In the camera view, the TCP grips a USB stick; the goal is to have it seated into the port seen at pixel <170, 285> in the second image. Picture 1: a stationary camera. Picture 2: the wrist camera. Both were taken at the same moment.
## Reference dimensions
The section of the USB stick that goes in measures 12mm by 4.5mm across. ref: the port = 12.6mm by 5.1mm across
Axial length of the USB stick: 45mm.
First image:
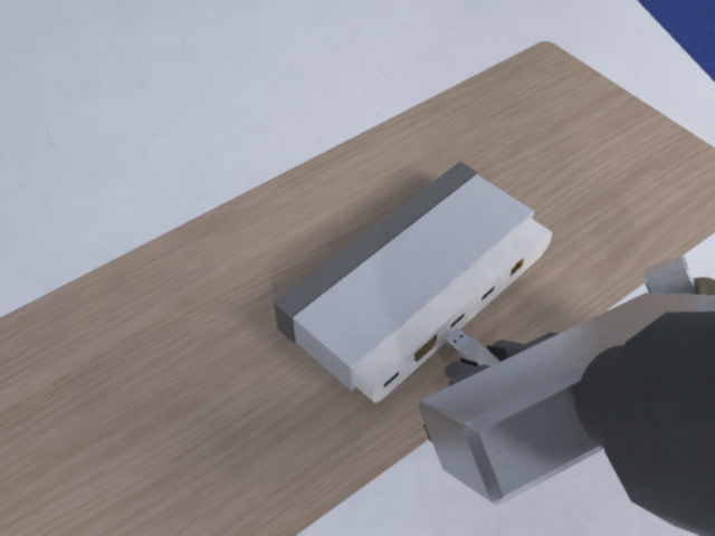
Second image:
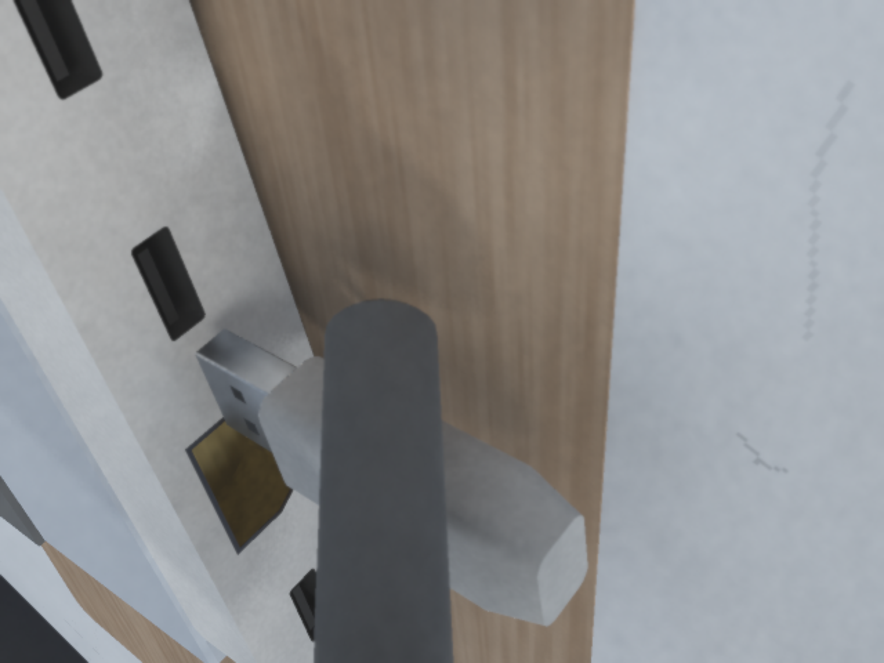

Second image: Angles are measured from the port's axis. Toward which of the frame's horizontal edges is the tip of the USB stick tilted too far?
Toward the top edge

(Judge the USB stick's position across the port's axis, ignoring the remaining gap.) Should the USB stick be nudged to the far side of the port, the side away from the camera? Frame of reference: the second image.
No

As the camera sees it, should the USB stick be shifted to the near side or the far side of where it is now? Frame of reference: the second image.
the near side

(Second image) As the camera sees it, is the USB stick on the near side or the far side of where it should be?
the far side

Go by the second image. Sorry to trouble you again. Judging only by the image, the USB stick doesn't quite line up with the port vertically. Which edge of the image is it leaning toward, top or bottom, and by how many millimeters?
Bottom, 6.5 mm

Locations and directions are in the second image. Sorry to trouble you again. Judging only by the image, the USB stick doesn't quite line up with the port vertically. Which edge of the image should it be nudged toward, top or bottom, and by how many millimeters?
Top, 6.5 mm

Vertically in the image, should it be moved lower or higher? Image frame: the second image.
Higher

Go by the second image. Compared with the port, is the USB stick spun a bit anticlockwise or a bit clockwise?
anticlockwise

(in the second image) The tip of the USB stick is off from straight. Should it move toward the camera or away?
away

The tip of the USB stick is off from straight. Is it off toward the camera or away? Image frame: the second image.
toward

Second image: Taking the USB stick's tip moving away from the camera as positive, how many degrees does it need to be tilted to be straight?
4°
